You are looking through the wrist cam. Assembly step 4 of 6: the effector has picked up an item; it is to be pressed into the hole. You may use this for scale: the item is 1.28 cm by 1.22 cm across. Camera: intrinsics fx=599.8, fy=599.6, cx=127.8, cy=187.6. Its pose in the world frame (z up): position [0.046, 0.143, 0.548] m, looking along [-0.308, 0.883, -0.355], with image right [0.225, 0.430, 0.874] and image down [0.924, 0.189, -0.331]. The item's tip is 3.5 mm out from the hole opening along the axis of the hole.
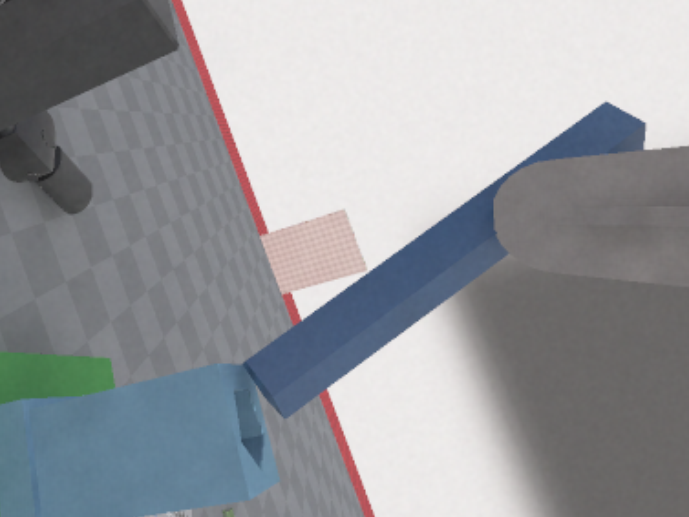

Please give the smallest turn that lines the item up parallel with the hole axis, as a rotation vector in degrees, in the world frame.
[21, 21, 0]
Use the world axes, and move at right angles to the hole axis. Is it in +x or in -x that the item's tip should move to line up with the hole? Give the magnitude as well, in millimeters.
+x, 6 mm
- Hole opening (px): (250, 424)
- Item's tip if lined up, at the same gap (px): (268, 420)
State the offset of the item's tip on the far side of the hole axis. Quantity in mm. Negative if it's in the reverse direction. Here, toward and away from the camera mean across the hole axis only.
2
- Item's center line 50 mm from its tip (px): (466, 238)
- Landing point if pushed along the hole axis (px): (244, 391)
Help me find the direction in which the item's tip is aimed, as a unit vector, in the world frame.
[0.36, -0.35, -0.87]
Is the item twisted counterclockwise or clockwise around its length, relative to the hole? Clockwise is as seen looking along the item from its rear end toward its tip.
Counterclockwise
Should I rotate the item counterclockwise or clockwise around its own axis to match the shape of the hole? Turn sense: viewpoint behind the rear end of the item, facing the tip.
Clockwise
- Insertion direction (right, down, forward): [-0.87, 0.33, 0.36]
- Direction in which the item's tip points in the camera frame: [-0.83, 0.55, -0.11]
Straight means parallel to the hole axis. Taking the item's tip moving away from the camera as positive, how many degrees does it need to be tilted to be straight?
20°
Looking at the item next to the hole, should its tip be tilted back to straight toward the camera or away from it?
Its tip should be tilted back away from the camera.
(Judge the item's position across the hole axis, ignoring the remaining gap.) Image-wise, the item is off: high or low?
High
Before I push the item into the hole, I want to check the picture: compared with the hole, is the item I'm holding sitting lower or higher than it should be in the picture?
higher
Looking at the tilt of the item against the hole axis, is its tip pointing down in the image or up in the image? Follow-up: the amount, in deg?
Down, 22 degrees
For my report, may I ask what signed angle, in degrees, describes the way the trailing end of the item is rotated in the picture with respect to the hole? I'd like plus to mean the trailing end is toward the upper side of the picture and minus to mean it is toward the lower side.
+22°
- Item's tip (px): (261, 387)
